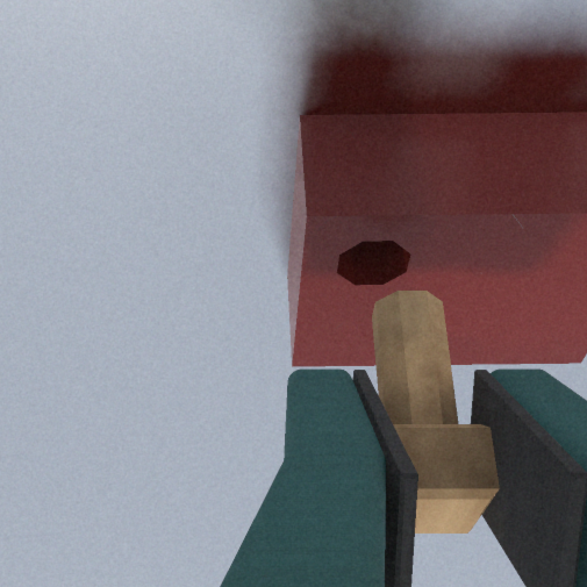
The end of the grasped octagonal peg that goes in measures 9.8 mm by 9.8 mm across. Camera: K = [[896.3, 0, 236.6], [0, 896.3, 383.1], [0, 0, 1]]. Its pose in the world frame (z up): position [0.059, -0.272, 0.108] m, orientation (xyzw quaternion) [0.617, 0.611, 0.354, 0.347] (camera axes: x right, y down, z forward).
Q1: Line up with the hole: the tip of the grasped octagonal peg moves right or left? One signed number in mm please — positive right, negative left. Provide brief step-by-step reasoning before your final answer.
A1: Tip at (406, 309), hole at (373, 263)
Gap along the axis ≈ 10.9 mm
Pushed straight in, it lands at (399, 251)
Its miss has a component of 27.0 px right
Scale that way ≈ 6.53 px/mm
Offset = 27.0 / 6.53 = 4.1 mm
So: -4.1

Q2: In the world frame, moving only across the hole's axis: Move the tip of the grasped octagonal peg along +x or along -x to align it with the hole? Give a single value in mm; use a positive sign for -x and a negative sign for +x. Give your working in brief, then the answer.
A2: Move right ≈ -4.1 mm, along [-0.21, 0.98, 0.00]
Move to the far side ≈ 2.1 mm, along [0.98, 0.21, 0.00]
x: -4.1 × -0.21 + 2.1 × 0.98 = 2.9 mm
So: -2.9

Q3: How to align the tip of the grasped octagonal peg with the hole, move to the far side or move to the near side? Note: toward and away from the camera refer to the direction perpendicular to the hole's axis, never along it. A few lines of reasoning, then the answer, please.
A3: Tip at (406, 309), hole at (373, 263)
Gap along the axis ≈ 10.9 mm
Pushed straight in, it lands at (399, 251)
Its miss has a component of 8.3 px to the near side
Scale that way ≈ 3.96 px/mm
Offset = 8.3 / 3.96 = 2.1 mm
So: far side

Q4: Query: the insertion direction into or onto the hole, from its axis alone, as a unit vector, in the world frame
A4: [0.00, 0.00, -1.00]

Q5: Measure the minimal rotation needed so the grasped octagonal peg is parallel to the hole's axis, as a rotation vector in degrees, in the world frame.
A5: [-1, -2, 0]

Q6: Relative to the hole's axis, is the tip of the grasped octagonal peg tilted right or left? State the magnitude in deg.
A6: right, 1°
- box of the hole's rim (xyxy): [337, 240, 410, 285]
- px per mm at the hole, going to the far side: 3.9
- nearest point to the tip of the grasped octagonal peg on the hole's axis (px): (379, 321)
